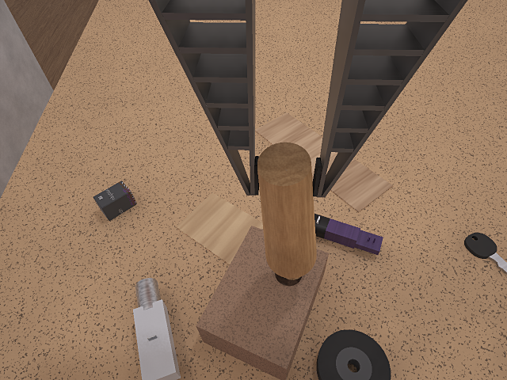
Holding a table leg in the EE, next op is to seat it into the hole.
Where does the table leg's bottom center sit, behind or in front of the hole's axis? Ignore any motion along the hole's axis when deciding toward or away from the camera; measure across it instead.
In front
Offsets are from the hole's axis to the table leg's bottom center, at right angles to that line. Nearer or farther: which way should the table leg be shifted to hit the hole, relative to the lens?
Farther
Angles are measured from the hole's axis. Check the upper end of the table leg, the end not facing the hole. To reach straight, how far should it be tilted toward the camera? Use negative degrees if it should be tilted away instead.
-10°
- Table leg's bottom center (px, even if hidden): [292, 267]
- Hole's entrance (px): [288, 271]
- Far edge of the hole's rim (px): [289, 259]
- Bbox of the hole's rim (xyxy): [274, 259, 302, 284]
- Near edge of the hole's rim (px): [287, 284]
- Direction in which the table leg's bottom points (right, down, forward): [0.12, 0.52, 0.85]
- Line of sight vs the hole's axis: 28°
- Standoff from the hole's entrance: 9.3 mm
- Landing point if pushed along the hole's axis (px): [291, 274]
